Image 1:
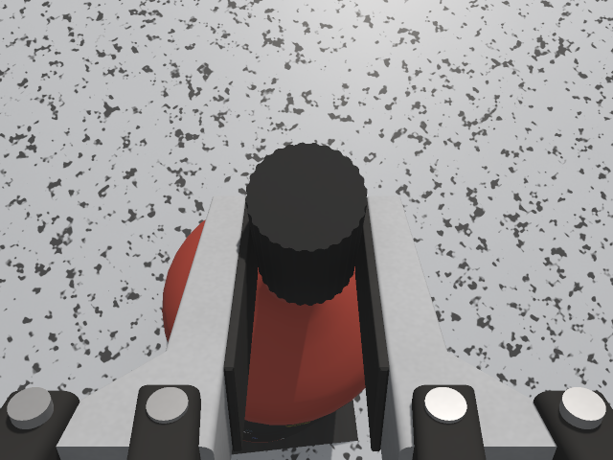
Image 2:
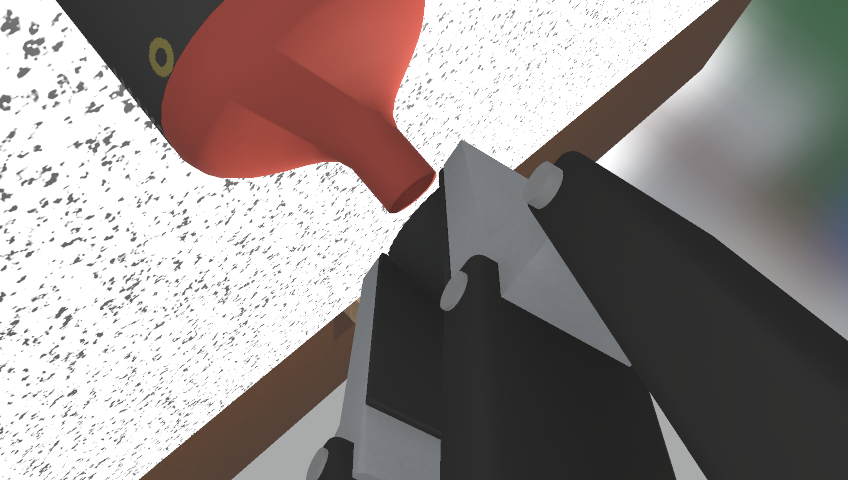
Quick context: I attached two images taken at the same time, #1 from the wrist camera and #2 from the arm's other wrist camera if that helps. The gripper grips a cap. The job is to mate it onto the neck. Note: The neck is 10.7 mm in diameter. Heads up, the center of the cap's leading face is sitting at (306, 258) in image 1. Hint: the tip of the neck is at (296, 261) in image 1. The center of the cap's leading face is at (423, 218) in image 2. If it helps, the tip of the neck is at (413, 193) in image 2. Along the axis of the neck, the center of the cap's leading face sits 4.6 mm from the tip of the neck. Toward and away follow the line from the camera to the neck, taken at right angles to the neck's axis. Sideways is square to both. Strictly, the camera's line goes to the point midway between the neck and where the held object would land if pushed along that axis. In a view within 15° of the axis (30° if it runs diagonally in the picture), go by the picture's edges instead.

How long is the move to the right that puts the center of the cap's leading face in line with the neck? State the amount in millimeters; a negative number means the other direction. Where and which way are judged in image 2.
1.5
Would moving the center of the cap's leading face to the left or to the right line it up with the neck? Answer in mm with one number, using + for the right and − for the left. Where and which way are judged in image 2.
1.5
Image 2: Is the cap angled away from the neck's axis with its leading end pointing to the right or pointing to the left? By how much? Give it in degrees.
left, 8.1°
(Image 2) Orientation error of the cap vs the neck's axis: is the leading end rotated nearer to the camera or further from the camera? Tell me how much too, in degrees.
further, 0.2°
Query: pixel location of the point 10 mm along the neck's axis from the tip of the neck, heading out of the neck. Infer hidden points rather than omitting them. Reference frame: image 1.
(303, 243)
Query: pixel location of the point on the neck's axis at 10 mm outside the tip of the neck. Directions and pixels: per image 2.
(451, 237)
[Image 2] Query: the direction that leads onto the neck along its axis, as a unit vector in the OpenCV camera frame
[-0.64, -0.74, 0.20]
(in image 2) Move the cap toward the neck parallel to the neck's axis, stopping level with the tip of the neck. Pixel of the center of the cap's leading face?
(406, 199)
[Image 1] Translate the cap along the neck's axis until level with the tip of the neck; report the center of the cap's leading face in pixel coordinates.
(303, 266)
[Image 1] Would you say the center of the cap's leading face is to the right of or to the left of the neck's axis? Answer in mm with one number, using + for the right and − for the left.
1.5
